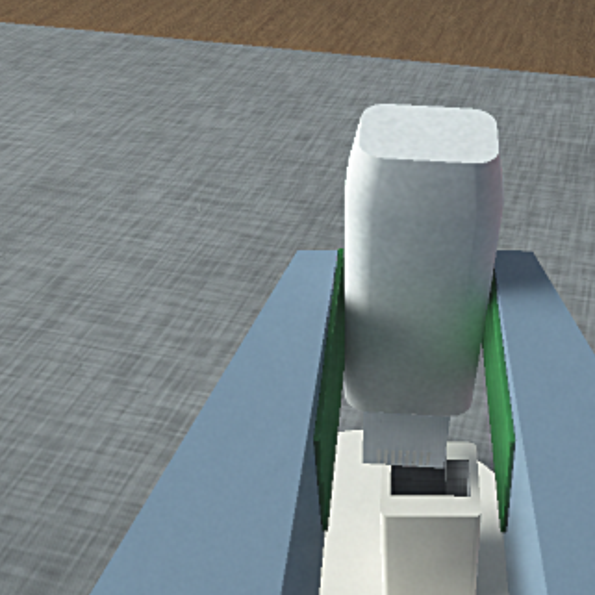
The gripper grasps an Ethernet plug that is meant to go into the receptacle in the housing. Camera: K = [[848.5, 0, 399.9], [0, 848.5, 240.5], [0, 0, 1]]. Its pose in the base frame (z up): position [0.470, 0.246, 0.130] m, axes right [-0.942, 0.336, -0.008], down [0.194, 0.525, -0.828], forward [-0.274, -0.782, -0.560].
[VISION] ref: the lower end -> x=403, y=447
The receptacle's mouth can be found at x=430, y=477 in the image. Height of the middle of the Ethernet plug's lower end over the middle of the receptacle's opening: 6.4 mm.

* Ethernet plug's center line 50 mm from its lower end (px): x=425, y=171
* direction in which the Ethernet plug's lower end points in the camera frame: [-0.04, 0.75, 0.66]
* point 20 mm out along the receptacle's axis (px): x=431, y=379
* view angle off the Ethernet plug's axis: 35 deg
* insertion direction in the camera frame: [0.01, 0.83, 0.56]
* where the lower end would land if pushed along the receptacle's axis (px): x=403, y=476
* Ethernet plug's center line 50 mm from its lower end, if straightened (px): x=401, y=139
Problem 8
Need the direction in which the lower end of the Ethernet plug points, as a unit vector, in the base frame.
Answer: [0.01, -0.14, -0.99]
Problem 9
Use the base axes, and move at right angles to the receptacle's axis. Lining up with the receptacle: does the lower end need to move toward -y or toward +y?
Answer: +y
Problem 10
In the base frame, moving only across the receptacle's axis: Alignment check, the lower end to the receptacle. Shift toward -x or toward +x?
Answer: -x
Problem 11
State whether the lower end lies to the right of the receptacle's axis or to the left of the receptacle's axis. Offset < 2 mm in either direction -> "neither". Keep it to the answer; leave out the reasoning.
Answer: left
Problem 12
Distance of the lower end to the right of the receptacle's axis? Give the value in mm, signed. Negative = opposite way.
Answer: -4
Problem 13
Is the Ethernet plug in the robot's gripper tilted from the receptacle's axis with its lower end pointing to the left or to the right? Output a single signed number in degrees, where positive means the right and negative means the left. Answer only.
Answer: -3
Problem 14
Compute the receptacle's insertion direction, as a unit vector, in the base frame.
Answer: [0.00, 0.00, -1.00]
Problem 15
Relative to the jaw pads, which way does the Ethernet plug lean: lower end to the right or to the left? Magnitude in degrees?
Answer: left, 3 deg
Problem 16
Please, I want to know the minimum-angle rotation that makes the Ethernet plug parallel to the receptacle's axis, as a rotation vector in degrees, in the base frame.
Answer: [8, 0, 0]
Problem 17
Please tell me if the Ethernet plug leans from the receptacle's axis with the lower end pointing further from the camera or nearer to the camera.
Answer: further
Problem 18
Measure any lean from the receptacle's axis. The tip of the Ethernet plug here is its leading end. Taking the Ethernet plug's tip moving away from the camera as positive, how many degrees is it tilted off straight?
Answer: 7°
